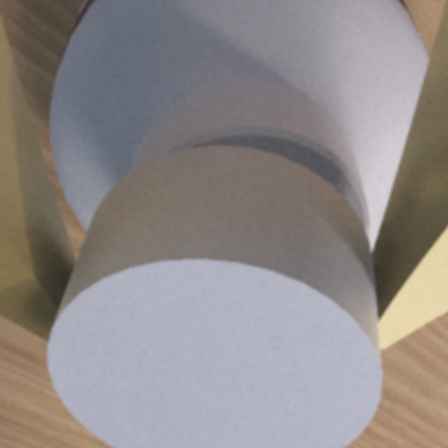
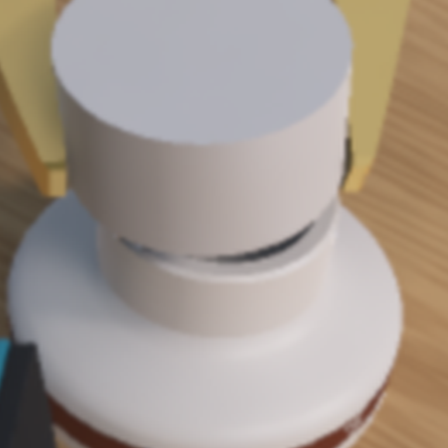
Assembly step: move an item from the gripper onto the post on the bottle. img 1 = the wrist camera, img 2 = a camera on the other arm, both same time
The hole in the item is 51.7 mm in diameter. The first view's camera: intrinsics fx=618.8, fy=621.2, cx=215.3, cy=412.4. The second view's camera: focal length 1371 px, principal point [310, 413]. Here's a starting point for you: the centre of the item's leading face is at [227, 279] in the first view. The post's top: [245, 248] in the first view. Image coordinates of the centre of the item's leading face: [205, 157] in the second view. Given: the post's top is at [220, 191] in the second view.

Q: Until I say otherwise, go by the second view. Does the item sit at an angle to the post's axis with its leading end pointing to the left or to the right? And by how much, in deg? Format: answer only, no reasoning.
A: 5.5° right
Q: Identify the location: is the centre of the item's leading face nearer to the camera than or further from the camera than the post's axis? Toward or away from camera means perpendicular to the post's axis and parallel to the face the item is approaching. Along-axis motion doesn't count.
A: nearer
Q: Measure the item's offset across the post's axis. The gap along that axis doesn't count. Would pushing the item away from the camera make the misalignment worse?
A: No
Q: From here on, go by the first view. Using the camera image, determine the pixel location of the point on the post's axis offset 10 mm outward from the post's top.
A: [246, 280]
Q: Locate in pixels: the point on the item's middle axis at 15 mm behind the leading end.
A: [219, 334]
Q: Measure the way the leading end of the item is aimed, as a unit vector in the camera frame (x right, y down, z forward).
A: [0.10, -0.80, 0.60]
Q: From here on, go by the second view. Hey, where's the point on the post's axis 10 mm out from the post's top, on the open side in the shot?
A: [225, 155]
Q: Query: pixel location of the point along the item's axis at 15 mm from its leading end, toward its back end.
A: [204, 99]
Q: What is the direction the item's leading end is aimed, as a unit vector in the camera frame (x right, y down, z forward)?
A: [-0.04, 0.60, 0.80]
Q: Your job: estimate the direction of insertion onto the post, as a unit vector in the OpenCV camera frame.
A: [-0.14, 0.61, 0.78]
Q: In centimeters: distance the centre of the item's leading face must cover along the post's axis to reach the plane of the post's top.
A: 0.95 cm
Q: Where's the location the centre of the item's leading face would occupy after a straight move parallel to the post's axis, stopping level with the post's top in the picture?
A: [202, 191]
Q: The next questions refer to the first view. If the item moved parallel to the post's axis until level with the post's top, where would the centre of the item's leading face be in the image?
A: [226, 248]
